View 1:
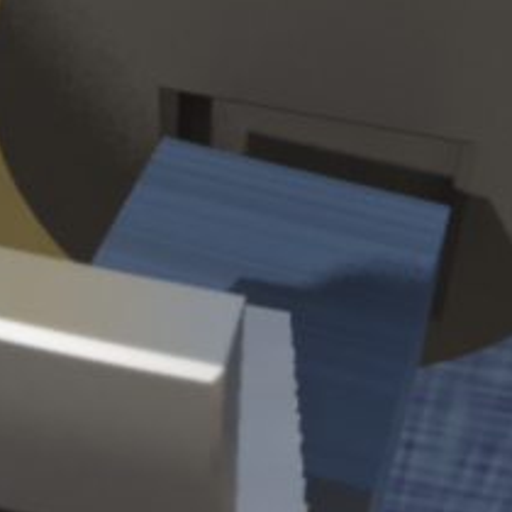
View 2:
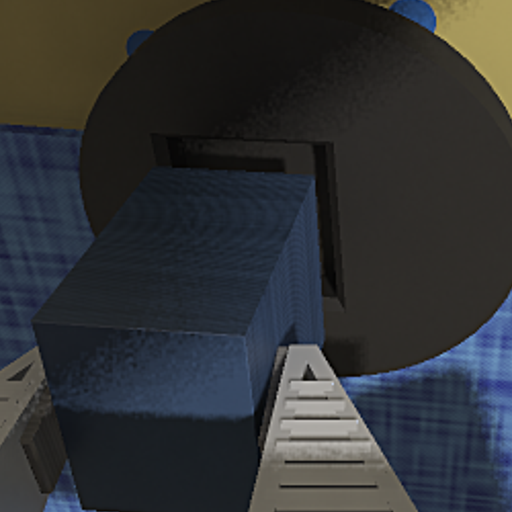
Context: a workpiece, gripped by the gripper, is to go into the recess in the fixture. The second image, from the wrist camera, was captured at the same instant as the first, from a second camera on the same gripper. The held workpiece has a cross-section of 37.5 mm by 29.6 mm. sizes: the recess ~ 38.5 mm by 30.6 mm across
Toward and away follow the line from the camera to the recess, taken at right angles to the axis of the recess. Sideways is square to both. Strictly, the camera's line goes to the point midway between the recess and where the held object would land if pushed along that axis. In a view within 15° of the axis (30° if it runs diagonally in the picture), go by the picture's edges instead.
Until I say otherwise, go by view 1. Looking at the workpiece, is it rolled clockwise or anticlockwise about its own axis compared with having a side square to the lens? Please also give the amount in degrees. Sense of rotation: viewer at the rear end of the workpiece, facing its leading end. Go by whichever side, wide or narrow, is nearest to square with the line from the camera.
12° anticlockwise

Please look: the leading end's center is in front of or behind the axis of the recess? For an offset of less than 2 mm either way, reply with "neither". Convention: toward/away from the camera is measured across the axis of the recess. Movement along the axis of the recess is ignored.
neither

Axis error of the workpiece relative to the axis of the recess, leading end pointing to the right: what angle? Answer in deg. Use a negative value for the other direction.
+5

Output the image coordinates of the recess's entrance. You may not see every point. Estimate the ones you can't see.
[307, 212]

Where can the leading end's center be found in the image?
[297, 253]

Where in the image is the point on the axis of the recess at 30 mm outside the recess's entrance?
[264, 378]

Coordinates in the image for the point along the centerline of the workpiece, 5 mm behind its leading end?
[287, 279]

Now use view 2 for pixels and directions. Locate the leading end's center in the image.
[243, 256]

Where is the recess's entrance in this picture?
[253, 228]

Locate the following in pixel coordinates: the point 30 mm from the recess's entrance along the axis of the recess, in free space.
[206, 339]

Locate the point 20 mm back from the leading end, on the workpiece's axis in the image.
[209, 325]

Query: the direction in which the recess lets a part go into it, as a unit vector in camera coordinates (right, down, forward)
[0.09, -0.53, 0.84]

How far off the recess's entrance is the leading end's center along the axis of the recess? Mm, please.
8.4 mm

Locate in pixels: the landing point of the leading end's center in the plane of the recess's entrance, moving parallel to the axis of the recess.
[255, 228]

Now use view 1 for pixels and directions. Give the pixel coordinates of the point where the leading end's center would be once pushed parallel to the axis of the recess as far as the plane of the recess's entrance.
[308, 211]
